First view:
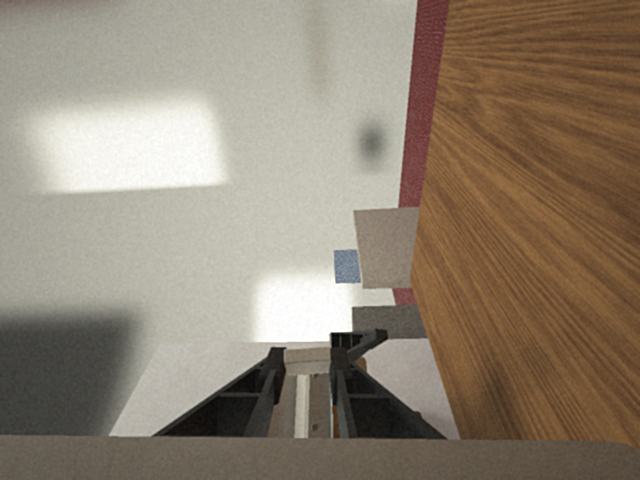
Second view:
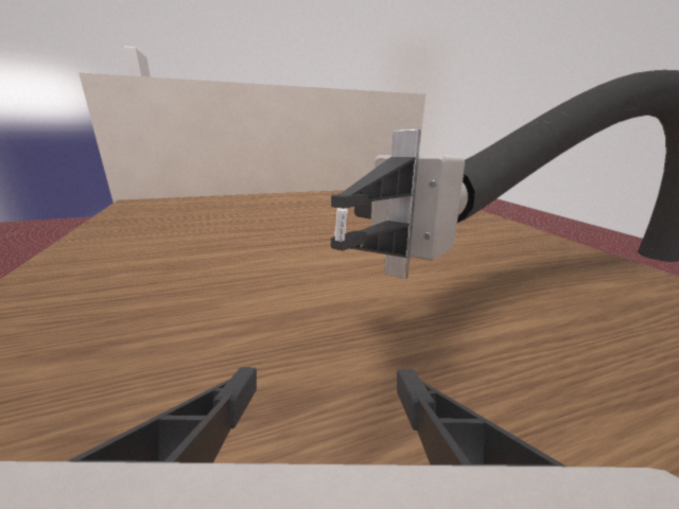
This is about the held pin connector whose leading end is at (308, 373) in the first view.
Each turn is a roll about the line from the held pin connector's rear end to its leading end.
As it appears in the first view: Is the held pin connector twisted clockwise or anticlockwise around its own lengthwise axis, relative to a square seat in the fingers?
anticlockwise
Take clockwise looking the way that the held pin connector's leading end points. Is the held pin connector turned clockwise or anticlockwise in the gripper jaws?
anticlockwise
